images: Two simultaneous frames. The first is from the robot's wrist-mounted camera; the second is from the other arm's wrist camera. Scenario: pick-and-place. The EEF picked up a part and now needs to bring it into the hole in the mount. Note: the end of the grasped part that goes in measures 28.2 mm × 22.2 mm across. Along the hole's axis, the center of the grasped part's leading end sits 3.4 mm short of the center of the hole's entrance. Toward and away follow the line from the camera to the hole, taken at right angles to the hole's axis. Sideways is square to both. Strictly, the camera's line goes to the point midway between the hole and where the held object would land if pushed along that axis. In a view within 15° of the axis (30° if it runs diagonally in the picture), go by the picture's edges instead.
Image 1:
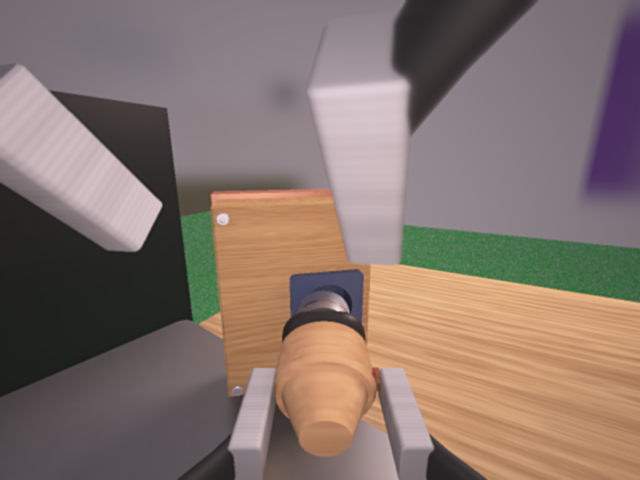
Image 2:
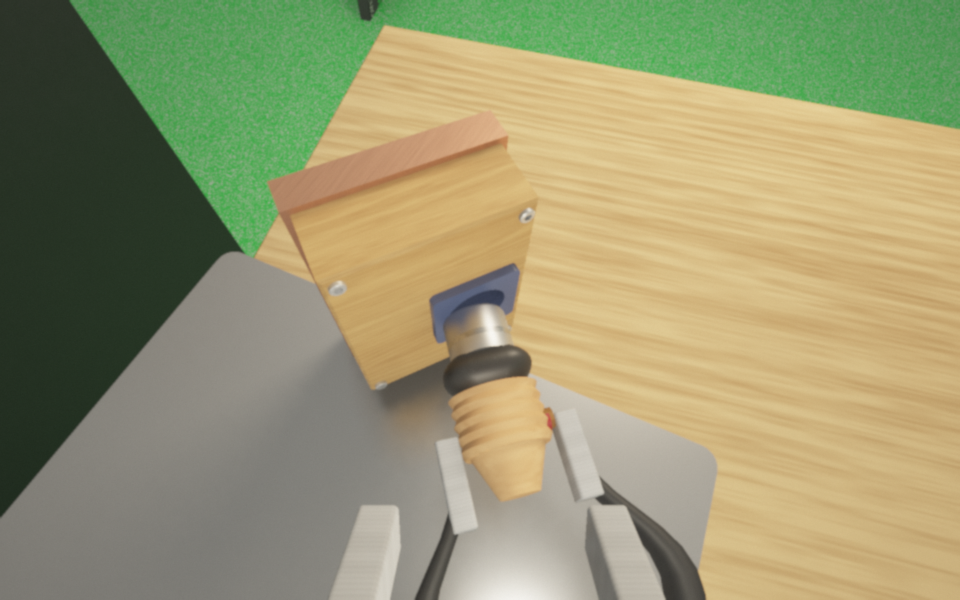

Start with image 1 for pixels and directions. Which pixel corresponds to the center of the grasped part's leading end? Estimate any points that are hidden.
[323, 313]
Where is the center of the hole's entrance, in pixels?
[327, 308]
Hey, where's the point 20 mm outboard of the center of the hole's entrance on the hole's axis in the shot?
[337, 327]
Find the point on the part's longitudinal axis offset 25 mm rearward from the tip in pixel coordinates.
[323, 340]
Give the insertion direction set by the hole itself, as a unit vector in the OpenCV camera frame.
[-0.21, -0.26, 0.94]
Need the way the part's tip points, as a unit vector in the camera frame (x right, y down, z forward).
[0.00, -0.27, 0.96]
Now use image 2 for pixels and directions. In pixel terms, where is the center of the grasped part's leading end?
[473, 318]
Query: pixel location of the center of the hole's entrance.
[476, 309]
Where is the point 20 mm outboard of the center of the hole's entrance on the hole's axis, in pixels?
[496, 346]
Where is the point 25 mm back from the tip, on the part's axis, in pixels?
[486, 370]
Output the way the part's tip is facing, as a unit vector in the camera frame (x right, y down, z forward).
[-0.24, -0.86, 0.46]
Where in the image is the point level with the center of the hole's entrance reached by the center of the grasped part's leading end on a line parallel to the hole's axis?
[469, 312]
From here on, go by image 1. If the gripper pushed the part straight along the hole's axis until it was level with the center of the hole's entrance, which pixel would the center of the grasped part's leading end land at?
[321, 310]
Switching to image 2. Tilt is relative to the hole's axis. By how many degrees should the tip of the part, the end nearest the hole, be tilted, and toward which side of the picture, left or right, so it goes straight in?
12° to the left
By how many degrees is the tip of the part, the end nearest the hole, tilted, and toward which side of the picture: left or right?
12° to the right
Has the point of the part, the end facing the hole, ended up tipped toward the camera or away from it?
Away from it
